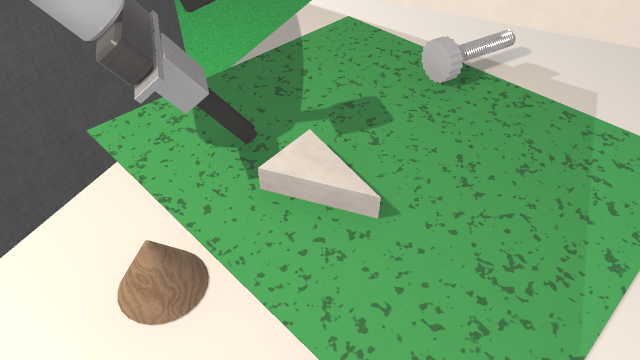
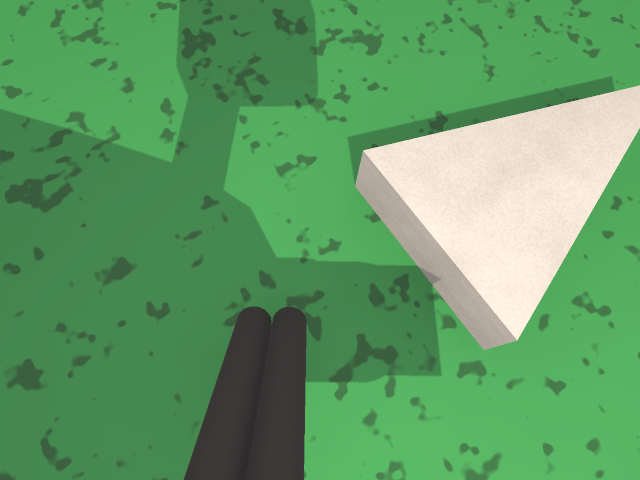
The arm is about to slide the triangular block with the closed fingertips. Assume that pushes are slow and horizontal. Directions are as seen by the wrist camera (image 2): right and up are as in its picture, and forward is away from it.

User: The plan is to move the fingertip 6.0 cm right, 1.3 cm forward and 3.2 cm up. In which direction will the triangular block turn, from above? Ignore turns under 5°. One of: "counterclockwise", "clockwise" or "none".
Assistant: none

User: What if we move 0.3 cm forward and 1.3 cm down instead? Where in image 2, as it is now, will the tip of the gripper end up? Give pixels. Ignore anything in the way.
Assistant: (273, 372)

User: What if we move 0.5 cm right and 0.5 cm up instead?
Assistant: (290, 311)

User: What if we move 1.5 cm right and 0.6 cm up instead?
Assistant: (323, 308)
